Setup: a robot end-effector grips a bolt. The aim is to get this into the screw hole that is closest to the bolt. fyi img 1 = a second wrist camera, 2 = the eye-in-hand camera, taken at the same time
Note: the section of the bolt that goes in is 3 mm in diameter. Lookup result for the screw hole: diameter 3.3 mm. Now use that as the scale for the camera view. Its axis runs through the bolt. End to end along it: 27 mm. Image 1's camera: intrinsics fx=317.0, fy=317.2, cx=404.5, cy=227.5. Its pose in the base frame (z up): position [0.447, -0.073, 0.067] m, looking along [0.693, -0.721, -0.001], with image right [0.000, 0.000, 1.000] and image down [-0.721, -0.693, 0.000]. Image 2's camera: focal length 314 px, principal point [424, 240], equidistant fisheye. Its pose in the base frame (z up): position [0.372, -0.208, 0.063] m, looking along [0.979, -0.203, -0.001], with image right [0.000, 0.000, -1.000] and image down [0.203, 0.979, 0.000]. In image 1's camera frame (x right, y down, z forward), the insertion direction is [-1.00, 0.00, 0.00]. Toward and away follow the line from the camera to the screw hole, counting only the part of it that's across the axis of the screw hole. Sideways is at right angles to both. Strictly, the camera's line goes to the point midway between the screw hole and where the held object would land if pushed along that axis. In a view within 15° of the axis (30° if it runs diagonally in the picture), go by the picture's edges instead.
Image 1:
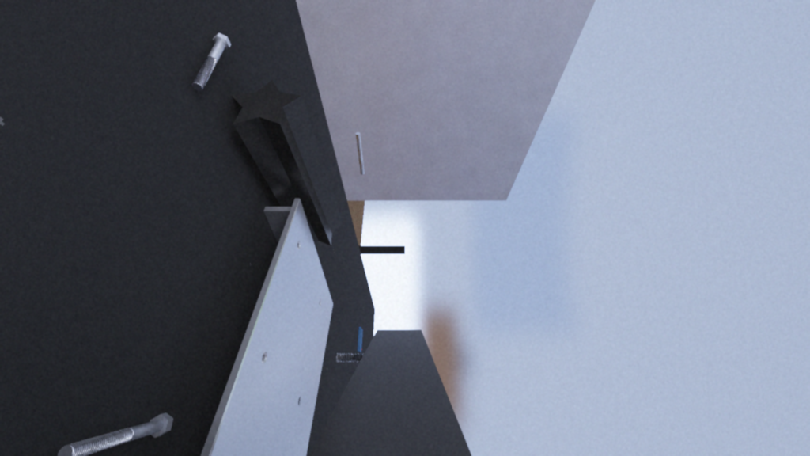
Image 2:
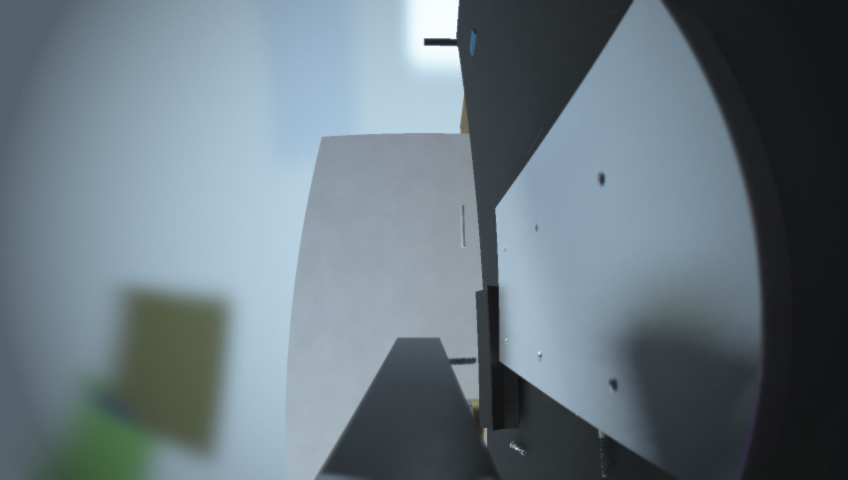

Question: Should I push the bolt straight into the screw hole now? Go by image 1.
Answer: Yes. It's lined up and straight, so guide it straight in.

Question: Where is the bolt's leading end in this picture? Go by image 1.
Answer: [337, 357]

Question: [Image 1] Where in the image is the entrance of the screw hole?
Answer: [264, 357]

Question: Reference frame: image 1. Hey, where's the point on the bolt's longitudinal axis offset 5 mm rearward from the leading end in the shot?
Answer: [351, 357]

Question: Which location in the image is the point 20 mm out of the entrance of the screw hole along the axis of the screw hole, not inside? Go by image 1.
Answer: [320, 357]

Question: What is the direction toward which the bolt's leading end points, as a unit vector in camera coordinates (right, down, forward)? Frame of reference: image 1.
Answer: [-1.00, 0.00, 0.00]

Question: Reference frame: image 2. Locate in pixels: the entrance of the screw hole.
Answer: [539, 356]

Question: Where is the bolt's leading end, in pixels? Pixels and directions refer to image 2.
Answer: [476, 360]

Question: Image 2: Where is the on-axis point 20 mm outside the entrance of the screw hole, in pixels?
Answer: [491, 359]

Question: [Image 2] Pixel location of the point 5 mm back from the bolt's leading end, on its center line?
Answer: [463, 361]

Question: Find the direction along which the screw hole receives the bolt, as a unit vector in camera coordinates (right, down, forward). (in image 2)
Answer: [1.00, 0.00, 0.00]

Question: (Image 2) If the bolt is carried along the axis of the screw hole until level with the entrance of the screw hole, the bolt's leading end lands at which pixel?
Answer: [540, 356]

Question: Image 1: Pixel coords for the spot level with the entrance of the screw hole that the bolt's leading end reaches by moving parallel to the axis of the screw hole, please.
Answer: [264, 357]
